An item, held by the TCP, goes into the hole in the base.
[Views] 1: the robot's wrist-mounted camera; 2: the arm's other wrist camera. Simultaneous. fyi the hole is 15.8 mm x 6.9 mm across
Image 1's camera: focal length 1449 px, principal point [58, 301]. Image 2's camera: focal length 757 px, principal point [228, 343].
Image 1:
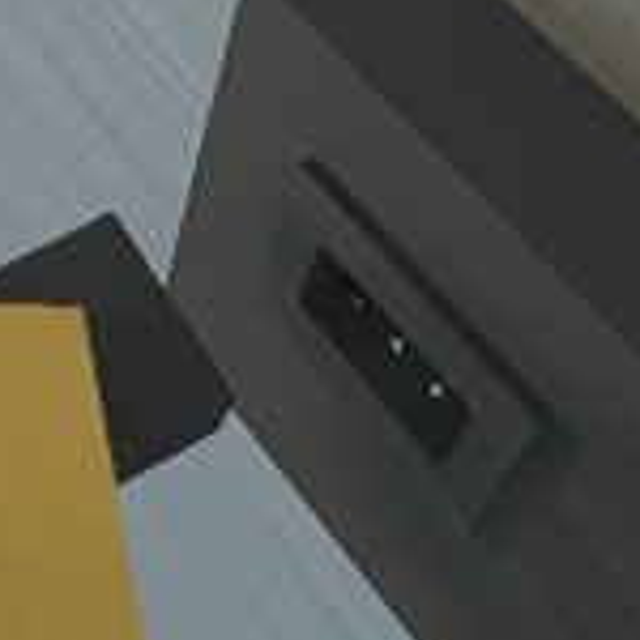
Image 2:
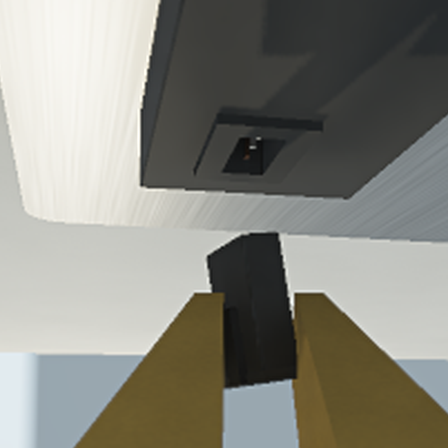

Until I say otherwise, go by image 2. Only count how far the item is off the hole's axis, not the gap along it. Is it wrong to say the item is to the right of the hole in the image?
Yes

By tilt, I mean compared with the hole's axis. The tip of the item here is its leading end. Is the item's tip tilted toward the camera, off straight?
Yes.

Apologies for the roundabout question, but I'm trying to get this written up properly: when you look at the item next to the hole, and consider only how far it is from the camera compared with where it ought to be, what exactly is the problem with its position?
It's too far from the camera

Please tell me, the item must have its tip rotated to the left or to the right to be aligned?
To the right.

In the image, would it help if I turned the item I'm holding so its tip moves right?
Yes

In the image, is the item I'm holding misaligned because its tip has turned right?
No
